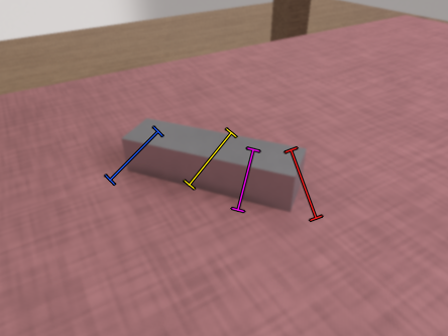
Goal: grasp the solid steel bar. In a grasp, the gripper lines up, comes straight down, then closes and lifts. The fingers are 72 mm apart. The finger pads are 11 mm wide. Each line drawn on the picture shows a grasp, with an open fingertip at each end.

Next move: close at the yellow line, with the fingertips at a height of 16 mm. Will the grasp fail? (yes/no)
no
